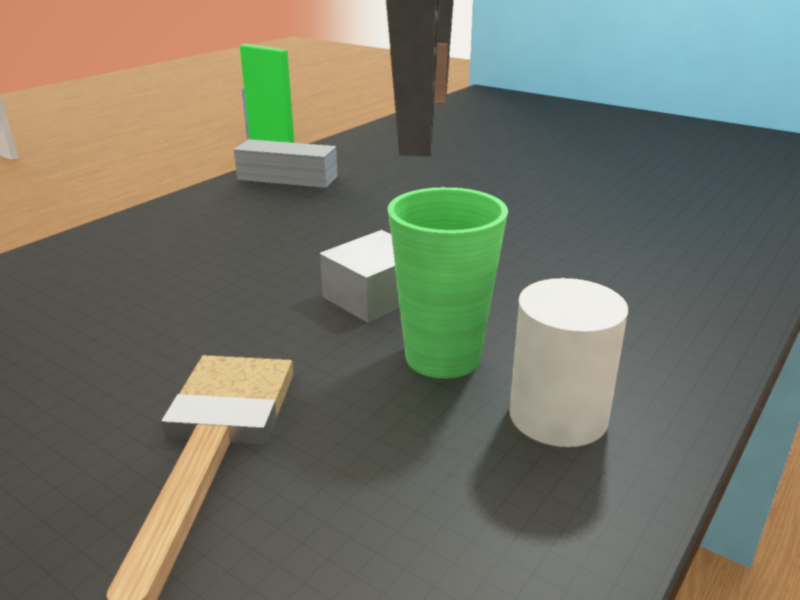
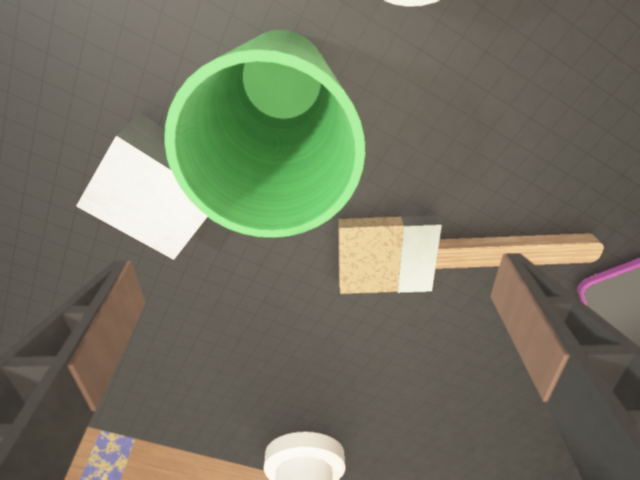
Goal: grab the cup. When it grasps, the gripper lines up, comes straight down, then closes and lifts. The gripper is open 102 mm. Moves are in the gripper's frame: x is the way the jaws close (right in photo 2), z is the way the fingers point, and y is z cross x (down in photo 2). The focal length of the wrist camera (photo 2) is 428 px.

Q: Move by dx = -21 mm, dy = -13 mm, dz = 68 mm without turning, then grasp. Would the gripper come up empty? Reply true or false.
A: false

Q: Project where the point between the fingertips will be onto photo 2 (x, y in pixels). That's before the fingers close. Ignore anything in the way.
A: (262, 143)

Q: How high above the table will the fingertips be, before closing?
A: 100 mm
